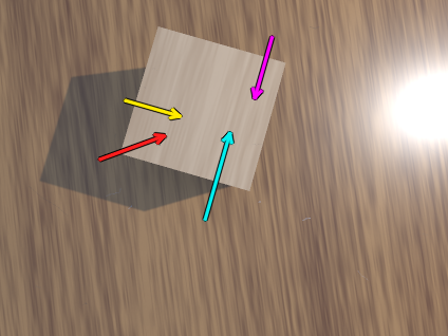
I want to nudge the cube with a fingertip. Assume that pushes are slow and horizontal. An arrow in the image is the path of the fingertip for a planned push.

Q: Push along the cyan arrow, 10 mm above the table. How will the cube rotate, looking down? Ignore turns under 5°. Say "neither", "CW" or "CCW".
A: CCW
